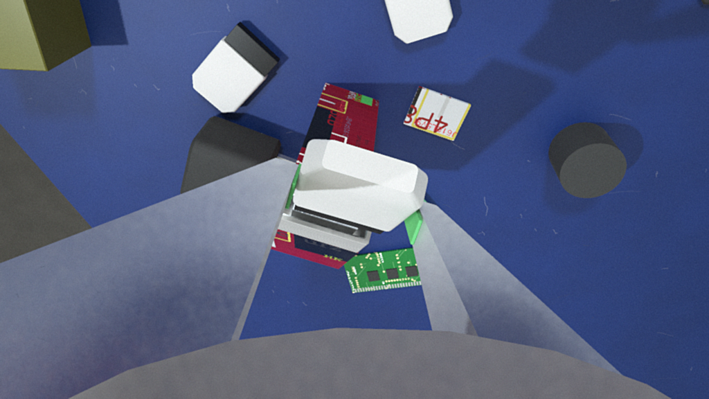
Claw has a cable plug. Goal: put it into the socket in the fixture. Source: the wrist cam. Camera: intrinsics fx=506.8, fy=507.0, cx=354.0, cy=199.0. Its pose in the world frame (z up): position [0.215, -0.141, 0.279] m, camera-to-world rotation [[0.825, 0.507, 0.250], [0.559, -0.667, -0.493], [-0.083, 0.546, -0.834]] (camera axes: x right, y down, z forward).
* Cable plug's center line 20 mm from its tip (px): (350, 196)
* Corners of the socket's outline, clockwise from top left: (288, 193), (369, 218), (364, 238), (281, 213)
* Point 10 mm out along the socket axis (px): (330, 209)
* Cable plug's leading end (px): (340, 212)
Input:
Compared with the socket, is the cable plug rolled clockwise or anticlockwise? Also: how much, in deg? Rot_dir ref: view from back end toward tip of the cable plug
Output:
1 deg anticlockwise
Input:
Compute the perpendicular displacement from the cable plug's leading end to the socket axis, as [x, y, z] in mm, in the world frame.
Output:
[-3.2, -0.9, 0.0]
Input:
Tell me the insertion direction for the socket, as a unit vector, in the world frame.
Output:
[0.22, -0.74, -0.64]
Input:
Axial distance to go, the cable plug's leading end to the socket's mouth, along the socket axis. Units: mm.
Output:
Unclear when looking along the axis: roughly 7 to 25 mm. A look from the side would settle it.
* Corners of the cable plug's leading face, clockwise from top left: (299, 189), (385, 214), (380, 234), (293, 209)
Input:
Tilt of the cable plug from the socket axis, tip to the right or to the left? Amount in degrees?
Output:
0 deg
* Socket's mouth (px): (326, 215)
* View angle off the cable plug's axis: 16 deg
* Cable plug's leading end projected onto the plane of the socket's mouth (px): (335, 218)
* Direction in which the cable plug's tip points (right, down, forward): [-0.18, 0.25, 0.95]
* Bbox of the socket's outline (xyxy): [281, 193, 369, 238]
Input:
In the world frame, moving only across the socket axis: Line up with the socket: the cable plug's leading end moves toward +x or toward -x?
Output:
-x
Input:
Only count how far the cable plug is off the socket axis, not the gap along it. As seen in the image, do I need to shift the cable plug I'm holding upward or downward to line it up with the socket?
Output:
upward
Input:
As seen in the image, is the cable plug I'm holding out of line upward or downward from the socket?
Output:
downward
